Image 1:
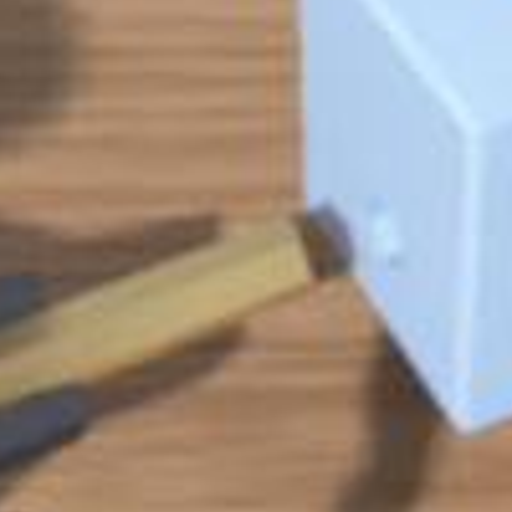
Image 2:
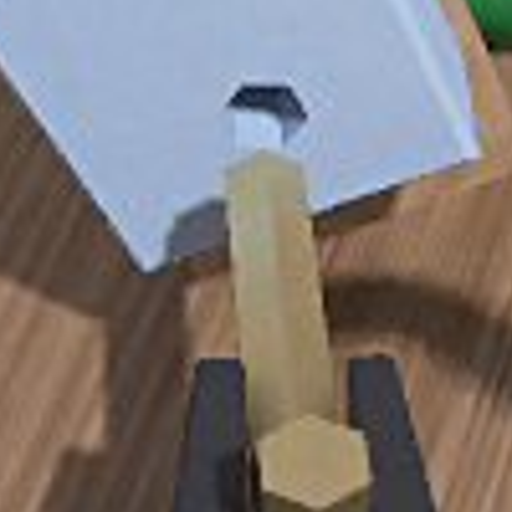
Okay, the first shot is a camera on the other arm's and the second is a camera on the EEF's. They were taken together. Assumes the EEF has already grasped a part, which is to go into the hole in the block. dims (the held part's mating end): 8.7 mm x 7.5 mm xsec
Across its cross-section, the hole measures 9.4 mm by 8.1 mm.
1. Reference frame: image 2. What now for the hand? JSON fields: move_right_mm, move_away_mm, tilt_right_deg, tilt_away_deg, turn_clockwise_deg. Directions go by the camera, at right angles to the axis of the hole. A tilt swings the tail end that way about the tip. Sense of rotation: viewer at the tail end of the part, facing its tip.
{"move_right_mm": 0.4, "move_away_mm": 0.9, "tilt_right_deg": -2, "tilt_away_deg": 1, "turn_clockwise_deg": -24}
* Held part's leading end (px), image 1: [297, 254]
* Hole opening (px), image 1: [384, 229]
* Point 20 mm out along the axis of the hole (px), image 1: [213, 291]
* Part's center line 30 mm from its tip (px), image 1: [36, 359]
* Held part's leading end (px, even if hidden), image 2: [263, 180]
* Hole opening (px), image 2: [263, 116]
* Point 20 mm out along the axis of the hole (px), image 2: [272, 258]
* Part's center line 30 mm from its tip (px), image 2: [290, 417]
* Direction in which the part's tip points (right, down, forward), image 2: [-0.07, -0.73, 0.67]
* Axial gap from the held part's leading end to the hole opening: 10.3 mm
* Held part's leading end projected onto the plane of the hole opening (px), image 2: [259, 109]
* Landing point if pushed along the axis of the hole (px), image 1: [384, 223]

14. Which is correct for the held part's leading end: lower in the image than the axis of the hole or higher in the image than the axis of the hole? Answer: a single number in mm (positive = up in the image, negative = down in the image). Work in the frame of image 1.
0.6
